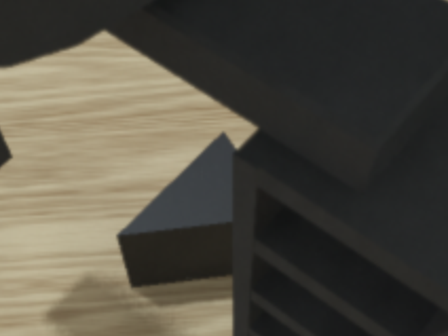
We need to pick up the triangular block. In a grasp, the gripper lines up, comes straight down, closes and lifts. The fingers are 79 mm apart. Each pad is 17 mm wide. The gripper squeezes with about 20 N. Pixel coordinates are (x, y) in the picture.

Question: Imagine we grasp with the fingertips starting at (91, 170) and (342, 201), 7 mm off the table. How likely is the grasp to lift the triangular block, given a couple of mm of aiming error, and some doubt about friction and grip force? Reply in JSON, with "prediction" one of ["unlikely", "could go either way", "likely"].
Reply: {"prediction": "could go either way"}
